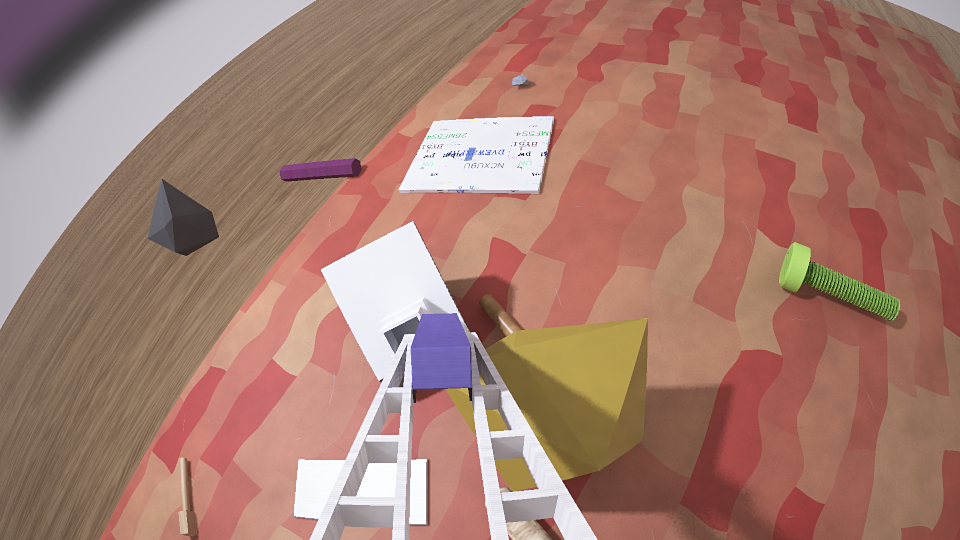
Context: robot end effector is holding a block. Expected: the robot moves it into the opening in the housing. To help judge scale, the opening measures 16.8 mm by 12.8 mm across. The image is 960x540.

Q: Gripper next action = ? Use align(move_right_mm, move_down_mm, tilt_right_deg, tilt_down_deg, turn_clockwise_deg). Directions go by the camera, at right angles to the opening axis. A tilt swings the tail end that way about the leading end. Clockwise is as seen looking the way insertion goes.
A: align(-14.6, 6.7, 0, 0, -26)

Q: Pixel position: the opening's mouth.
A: (406, 337)

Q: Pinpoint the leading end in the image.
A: (439, 325)

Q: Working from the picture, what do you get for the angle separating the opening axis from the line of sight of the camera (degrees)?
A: 10

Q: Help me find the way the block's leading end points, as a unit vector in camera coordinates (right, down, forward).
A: [-0.10, 0.00, 1.00]

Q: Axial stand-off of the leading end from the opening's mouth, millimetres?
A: Can't tell exactly from nearly end-on: probably 0 to 20 mm. A side view would help.

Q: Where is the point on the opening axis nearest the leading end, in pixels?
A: (404, 341)

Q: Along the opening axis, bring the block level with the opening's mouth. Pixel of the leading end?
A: (439, 322)

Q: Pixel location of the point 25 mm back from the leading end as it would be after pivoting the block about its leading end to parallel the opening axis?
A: (440, 335)
